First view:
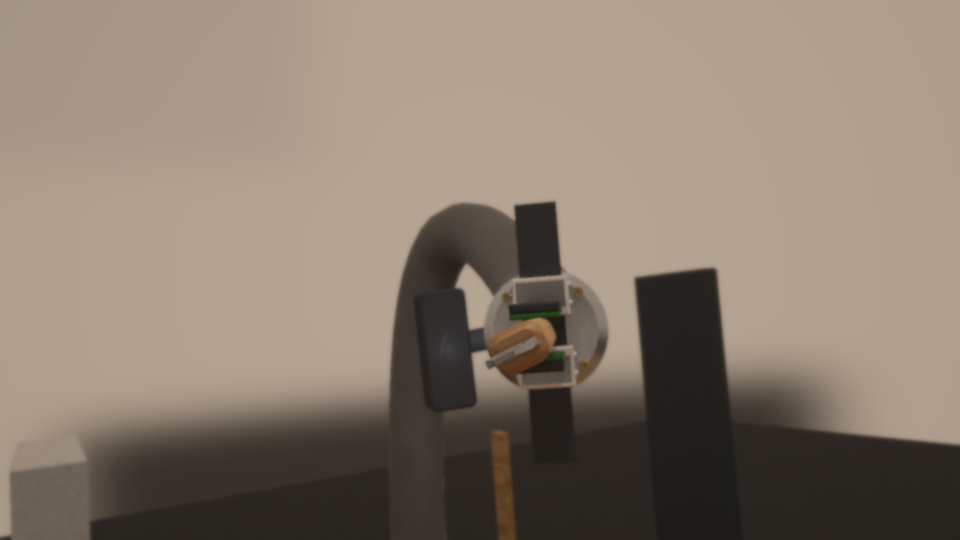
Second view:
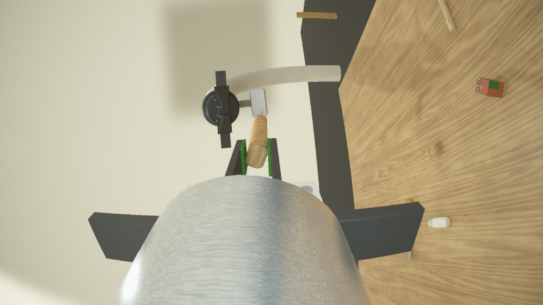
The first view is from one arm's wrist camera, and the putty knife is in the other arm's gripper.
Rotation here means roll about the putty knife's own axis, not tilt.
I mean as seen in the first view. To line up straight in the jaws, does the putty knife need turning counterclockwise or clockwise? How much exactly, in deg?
clockwise, 22°
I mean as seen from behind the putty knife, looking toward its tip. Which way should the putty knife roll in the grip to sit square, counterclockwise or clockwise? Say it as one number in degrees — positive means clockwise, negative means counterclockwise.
-22
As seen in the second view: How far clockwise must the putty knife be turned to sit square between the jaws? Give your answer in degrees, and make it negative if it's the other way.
-22
